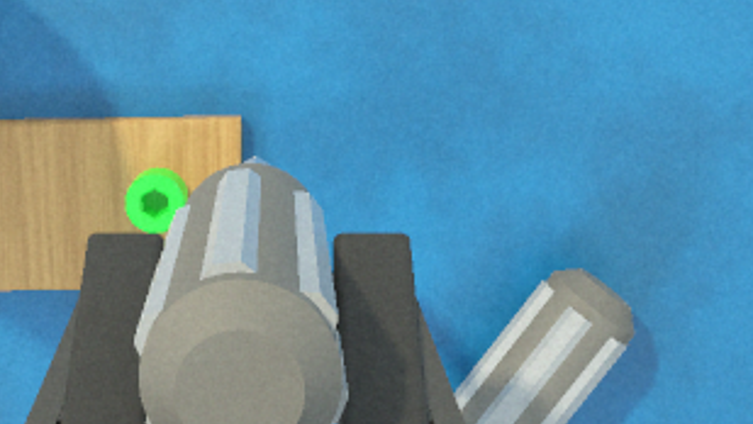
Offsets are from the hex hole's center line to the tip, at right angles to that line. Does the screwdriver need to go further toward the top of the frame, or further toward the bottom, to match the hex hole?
Further toward the bottom
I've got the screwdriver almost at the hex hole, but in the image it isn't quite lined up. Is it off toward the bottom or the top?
top
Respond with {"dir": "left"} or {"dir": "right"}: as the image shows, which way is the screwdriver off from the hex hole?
{"dir": "right"}
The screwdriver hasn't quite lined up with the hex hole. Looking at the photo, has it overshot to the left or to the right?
It has overshot to the right.
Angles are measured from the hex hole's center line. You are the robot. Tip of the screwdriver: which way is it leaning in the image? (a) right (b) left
b
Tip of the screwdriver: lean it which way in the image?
Right
